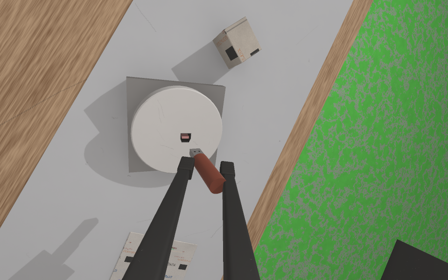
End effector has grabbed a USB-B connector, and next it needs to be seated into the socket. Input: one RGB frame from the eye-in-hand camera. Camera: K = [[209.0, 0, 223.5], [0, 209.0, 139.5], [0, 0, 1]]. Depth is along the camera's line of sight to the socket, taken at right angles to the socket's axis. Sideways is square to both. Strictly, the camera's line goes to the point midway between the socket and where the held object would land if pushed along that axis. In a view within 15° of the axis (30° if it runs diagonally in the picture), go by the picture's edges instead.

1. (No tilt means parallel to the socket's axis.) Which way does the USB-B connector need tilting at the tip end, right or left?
Right
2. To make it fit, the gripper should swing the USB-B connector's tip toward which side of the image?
Right
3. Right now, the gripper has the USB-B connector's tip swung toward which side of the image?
Left
